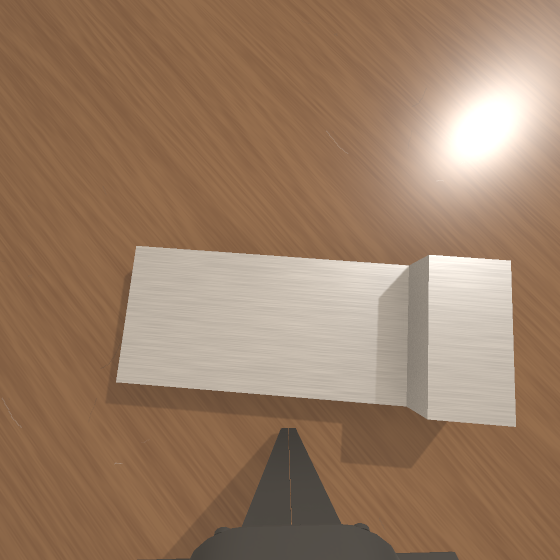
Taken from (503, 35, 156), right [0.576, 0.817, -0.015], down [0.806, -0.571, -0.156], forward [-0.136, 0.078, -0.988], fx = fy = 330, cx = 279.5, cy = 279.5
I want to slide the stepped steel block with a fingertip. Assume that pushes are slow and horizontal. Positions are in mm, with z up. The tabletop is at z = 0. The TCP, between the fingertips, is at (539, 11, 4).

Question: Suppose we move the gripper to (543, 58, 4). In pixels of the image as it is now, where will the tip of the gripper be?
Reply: (377, 376)

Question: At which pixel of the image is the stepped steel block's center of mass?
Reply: (328, 327)

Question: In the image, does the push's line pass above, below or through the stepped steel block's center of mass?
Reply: Below it

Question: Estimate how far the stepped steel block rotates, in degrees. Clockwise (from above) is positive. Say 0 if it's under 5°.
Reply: -9

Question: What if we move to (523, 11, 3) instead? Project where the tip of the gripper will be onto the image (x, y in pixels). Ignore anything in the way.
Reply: (266, 399)

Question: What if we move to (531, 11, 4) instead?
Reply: (276, 415)

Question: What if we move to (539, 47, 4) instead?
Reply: (353, 384)
